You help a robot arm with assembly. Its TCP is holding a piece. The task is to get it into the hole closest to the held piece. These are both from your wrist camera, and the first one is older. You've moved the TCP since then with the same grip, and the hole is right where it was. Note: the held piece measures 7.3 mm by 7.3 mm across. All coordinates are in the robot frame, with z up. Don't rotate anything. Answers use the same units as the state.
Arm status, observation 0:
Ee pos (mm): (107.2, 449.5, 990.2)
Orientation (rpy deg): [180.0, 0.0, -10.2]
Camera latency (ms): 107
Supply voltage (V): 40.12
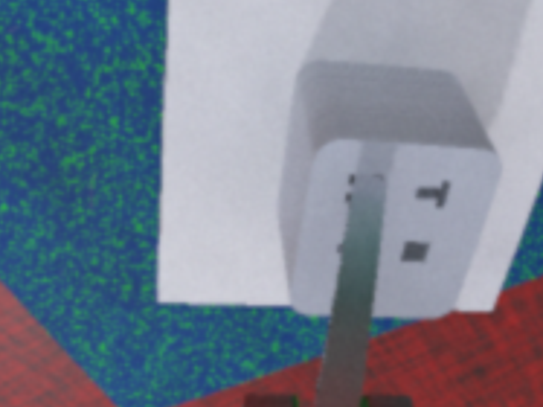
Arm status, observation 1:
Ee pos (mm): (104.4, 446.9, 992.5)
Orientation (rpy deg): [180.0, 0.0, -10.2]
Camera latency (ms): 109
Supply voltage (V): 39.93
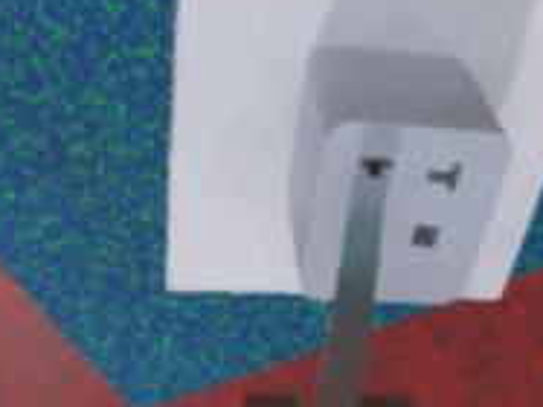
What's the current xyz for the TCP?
(104.4, 446.9, 992.5)
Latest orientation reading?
[180.0, 0.0, -10.2]
